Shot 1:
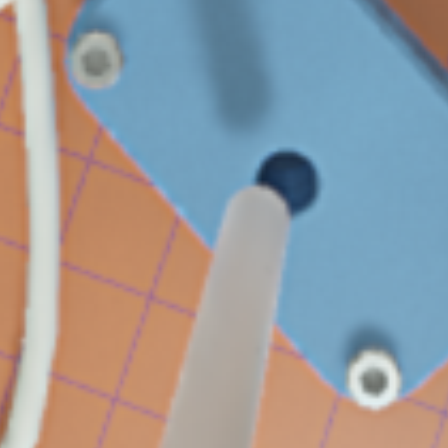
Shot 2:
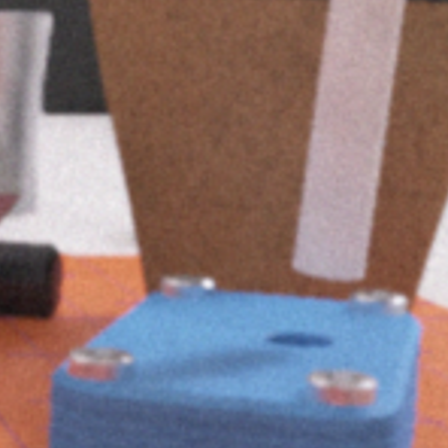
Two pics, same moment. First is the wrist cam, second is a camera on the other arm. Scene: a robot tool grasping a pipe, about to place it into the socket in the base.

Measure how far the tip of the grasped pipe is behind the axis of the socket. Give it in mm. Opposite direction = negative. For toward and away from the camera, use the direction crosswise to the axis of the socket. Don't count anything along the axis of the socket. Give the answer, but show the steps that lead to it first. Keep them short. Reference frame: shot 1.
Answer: Shot 1: tip at [257, 220], socket at [287, 183]
Shot 2: tip at [327, 270], socket at [297, 339]
Let g be the gap along the axis, d the offset away from shot 1's camera, and s the offset to the right in shot 1
s ≈ -3.6 mm
In shot 1 it looks 3.7 mm out along the axis: 0.39 g + 0.92 d + 0.02 s = 3.7
In shot 2 it looks 7.7 mm out along the axis: 0.98 g + 0.13 d + 0.14 s = 7.7
Solving: g = 8.3 mm, d = 0.6 mm
Final answer: 0.6
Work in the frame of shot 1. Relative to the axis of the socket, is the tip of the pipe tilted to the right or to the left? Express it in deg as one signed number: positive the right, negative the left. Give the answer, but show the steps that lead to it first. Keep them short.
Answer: Tip at [257, 220]
30 mm back along its center line: [221, 380]
If it were straight, that would be at [255, 376]
The difference has a component of 33.4 px to the left
At about 10.95 px/mm, that's 33.4 / 10.95 = 3.1 mm
Its tail end leans asin(3.1 / 30) = 6° that way, so its tip points to the right
Final answer: 6
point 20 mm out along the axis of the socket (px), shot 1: [290, 267]
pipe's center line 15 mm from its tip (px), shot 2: [347, 135]
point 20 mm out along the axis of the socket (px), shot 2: [308, 160]
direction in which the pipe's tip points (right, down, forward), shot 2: [-0.10, 0.98, 0.20]
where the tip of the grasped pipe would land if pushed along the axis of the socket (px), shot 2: [323, 345]
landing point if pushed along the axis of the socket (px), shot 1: [257, 188]
